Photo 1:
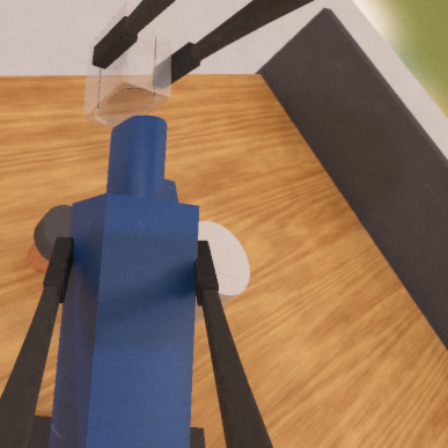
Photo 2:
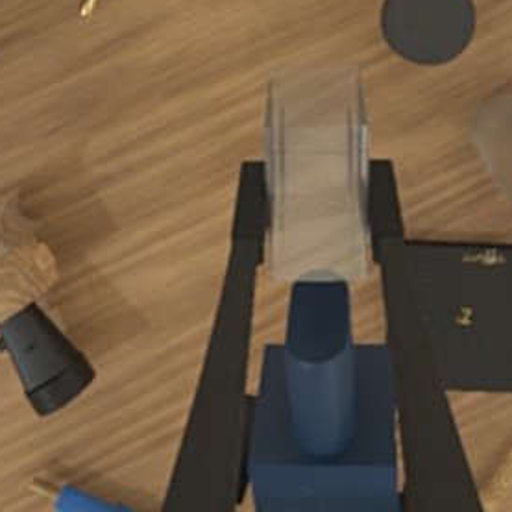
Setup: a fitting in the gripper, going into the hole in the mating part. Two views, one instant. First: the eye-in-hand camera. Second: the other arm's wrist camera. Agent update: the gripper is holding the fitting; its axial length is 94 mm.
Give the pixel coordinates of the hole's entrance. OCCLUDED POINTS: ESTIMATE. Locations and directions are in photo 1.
[124, 108]

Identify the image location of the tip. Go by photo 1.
[138, 125]

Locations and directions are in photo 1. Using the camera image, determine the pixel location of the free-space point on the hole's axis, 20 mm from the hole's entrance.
[122, 165]

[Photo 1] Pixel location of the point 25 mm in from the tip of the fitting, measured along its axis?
[132, 207]

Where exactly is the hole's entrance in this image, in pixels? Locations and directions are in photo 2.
[317, 236]

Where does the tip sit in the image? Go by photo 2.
[317, 313]

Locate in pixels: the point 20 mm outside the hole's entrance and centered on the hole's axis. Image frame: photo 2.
[318, 322]

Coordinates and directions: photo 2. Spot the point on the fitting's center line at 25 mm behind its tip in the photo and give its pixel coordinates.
[325, 403]

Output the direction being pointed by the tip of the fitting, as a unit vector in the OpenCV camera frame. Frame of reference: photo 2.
[-0.06, -0.88, -0.48]

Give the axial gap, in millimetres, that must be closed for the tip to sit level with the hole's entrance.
10.3 mm

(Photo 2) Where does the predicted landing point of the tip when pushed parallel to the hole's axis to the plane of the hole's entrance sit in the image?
[317, 265]

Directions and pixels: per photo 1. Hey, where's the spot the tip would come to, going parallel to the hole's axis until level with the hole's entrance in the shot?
[139, 96]

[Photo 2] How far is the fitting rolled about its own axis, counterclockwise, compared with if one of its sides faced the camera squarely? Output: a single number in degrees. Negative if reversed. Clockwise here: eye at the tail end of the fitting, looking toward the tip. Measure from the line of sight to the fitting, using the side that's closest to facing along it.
7

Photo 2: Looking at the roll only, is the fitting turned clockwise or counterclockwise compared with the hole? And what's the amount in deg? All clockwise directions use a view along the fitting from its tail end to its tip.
4 degrees counterclockwise

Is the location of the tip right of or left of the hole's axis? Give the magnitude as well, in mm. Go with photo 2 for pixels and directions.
0.2 mm left

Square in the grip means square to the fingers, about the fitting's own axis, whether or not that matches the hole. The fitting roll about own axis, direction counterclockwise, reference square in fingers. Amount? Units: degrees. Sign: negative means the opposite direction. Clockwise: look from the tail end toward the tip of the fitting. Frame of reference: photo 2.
-25

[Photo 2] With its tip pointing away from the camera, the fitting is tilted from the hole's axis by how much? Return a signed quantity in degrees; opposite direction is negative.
-9

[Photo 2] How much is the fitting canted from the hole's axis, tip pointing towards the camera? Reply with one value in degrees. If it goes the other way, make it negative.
9

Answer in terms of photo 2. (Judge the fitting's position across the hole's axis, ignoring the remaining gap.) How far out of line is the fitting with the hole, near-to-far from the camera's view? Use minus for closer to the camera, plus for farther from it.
-9.8 mm

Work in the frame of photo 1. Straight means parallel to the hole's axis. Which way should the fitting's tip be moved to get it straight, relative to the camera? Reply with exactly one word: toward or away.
away

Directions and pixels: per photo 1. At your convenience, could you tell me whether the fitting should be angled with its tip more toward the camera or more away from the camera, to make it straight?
Away
